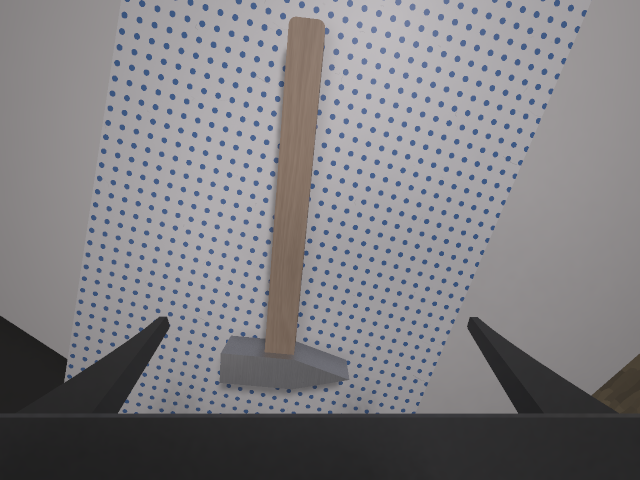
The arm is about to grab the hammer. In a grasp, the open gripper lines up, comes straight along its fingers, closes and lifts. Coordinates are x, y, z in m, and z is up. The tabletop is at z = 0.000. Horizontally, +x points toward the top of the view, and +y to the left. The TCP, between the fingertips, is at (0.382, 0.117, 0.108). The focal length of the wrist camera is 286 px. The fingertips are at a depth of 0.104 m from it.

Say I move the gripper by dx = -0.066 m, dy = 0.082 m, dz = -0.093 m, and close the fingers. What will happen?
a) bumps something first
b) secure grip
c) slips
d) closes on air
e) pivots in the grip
a

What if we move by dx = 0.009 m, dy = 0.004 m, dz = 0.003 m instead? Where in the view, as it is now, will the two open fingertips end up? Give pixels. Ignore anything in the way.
(149, 300) and (463, 301)

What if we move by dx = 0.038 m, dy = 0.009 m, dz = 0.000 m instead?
(130, 215) and (453, 216)
